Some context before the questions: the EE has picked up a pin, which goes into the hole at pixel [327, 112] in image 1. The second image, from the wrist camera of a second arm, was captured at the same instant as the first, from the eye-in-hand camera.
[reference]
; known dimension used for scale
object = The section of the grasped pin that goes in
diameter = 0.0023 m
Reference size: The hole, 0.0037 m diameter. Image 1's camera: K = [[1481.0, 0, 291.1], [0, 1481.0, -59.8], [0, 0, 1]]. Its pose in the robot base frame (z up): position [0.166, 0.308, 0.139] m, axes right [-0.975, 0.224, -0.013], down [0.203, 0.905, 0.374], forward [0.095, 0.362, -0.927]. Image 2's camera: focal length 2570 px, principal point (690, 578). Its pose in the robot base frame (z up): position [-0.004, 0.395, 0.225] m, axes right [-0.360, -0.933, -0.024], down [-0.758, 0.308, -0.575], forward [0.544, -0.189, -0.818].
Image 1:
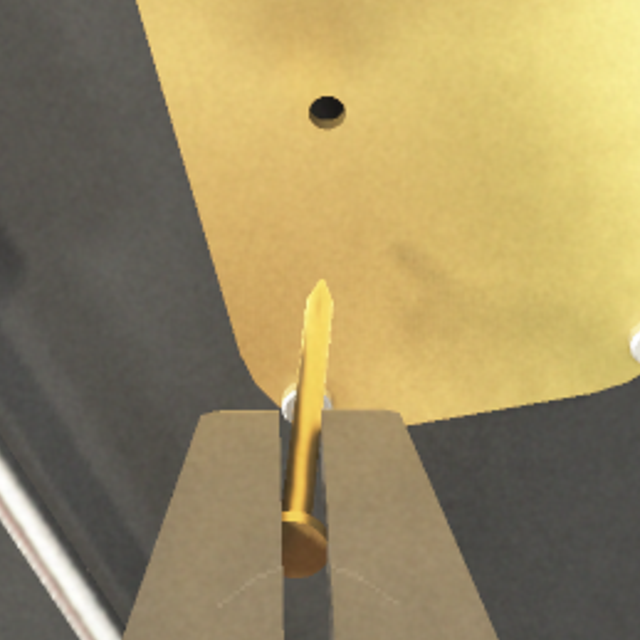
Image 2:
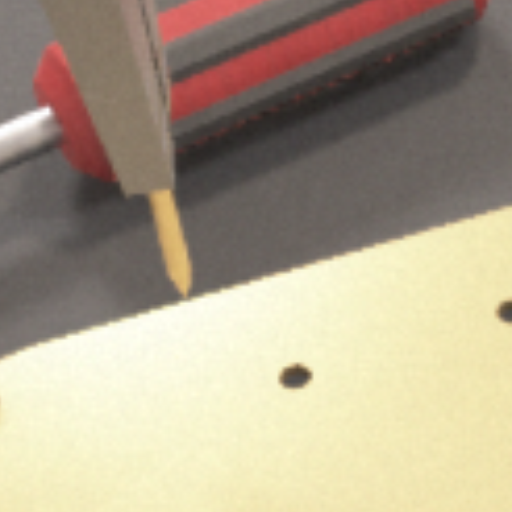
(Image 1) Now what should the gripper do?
Tilt the pin's rear end 4.0 degrees to the right, pivoting on its leading end. Move the pin 0.7 mm to the right and 9.1 mm nearer to the camera. Then guide it straight in.
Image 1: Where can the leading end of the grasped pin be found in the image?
(322, 280)
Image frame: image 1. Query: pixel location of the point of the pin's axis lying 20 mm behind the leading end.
(306, 428)
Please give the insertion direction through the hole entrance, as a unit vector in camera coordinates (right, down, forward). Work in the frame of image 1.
[0.01, -0.37, 0.93]
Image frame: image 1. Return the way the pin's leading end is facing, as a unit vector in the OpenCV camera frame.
[0.08, -0.37, 0.93]
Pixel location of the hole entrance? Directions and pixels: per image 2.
(295, 376)
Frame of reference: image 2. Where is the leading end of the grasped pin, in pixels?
(185, 294)
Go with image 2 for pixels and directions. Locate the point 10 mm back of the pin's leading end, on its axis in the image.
(167, 223)
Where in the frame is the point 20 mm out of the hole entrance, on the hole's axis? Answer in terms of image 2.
(265, 252)
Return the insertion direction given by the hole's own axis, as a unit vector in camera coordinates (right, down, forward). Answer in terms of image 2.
[0.02, 0.58, 0.82]
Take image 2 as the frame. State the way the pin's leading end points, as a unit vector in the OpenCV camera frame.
[0.03, 0.63, 0.78]
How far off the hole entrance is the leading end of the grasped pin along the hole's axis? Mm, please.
14.7 mm
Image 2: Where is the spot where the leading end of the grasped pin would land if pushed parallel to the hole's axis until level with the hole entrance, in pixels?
(210, 383)
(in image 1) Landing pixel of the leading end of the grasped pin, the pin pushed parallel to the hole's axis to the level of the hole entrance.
(321, 194)
